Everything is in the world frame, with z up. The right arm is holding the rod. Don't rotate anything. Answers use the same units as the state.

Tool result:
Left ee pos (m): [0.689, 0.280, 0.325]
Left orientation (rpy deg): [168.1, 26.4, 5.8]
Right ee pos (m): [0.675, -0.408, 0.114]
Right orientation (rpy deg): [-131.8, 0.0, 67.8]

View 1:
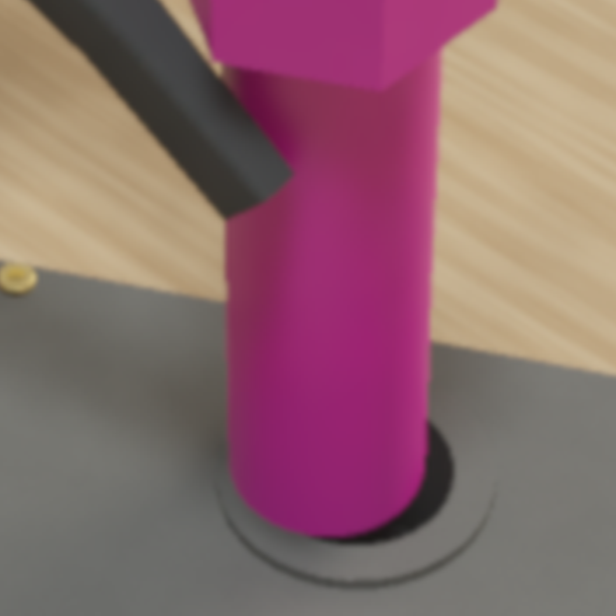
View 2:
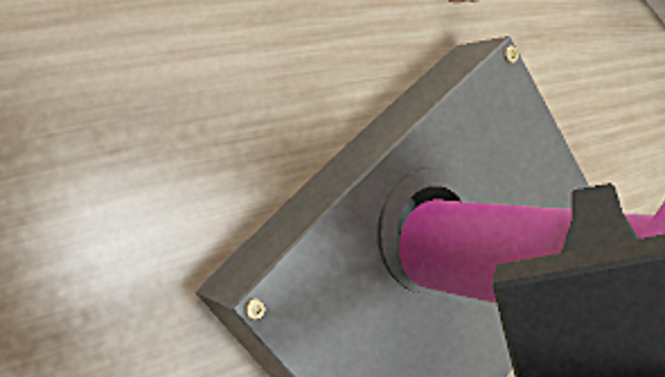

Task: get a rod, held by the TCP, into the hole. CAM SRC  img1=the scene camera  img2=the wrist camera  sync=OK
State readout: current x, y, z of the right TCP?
[0.675, -0.408, 0.114]

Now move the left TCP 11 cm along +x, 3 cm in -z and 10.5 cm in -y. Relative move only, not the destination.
[0.110, -0.105, -0.030]

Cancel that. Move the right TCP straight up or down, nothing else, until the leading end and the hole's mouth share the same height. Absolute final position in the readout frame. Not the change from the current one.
[0.675, -0.408, 0.111]
